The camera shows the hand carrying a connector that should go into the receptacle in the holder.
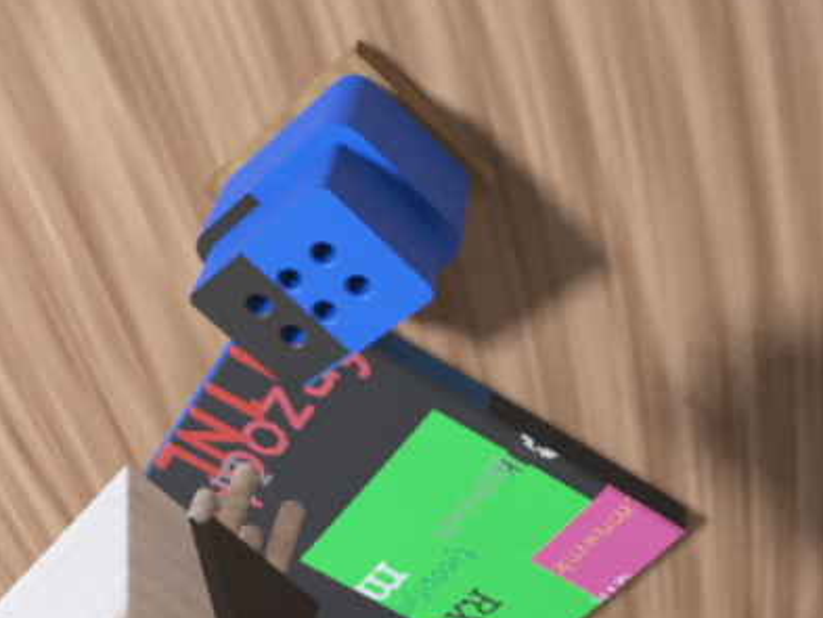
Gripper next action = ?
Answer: It's lined up and straight, so guide it straight in.

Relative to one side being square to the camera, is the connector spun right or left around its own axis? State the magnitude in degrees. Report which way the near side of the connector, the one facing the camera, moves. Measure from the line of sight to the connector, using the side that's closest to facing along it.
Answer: right, 27.8 deg

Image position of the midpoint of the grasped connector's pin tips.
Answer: [230, 515]

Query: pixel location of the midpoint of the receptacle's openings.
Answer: [307, 296]

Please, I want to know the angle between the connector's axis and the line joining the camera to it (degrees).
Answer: 48.5 deg

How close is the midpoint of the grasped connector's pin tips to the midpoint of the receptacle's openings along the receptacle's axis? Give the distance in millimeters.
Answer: 32 mm

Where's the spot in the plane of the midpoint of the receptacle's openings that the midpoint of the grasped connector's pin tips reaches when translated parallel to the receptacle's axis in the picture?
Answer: [307, 296]
